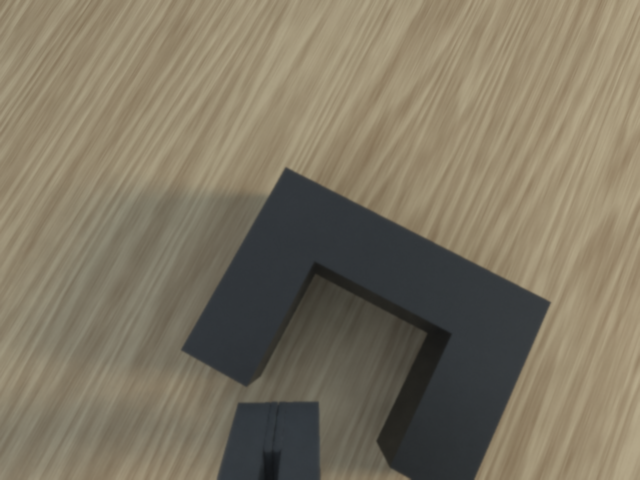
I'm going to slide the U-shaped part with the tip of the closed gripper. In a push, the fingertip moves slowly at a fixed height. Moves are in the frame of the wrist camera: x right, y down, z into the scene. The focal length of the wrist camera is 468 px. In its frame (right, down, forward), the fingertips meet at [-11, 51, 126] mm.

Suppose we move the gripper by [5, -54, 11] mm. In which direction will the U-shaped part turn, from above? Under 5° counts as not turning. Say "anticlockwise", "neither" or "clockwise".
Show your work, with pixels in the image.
The push goes from [279, 428] to [298, 229].
In the image, it goes mostly up.
The center of mass is at [370, 311].
The push's line passes left of the center of mass.
Pushing up, left of the center of mass, turns it clockwise.
Answer: clockwise

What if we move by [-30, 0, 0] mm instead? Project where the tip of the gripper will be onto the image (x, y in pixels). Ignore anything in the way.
[167, 428]

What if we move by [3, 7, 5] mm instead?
[292, 446]
